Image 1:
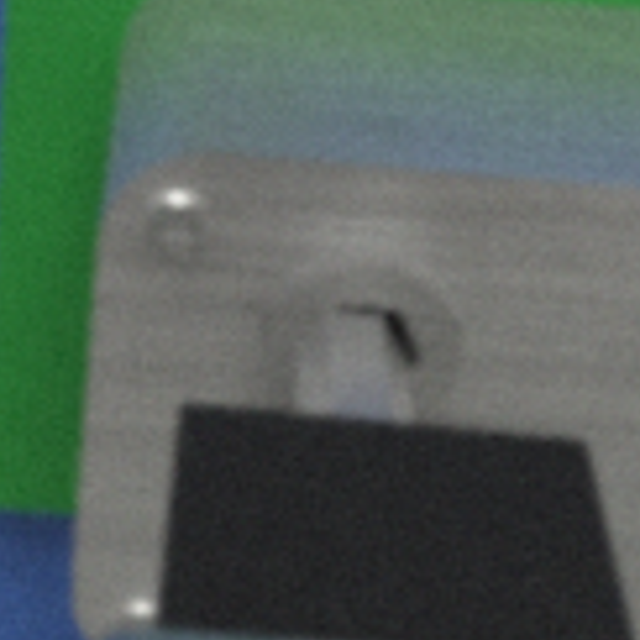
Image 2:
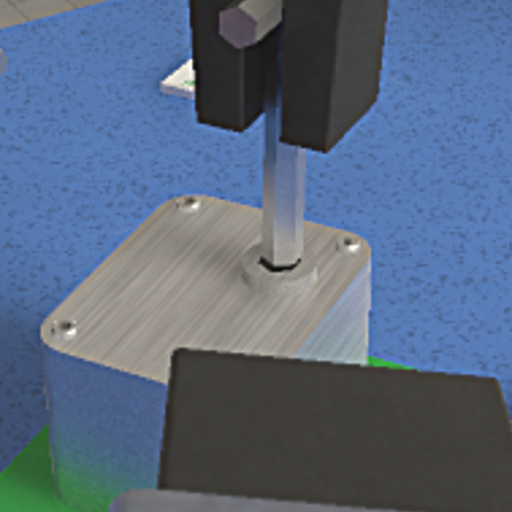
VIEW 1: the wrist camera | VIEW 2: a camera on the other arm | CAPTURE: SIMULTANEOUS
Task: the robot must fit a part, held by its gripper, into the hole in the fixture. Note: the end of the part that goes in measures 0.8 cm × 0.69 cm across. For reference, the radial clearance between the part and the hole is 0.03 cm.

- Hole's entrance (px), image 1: (364, 351)
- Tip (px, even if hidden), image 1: (350, 352)
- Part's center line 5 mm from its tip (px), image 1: (352, 386)
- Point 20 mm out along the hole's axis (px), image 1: (380, 504)
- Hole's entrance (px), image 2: (279, 260)
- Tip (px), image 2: (281, 257)
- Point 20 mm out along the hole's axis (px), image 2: (279, 172)
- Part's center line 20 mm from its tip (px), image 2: (284, 168)
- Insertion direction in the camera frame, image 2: [0.00, 0.85, 0.53]
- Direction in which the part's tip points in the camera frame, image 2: [-0.02, 0.85, 0.53]
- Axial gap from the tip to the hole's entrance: 0 mm
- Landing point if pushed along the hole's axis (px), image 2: (281, 258)
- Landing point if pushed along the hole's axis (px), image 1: (349, 350)
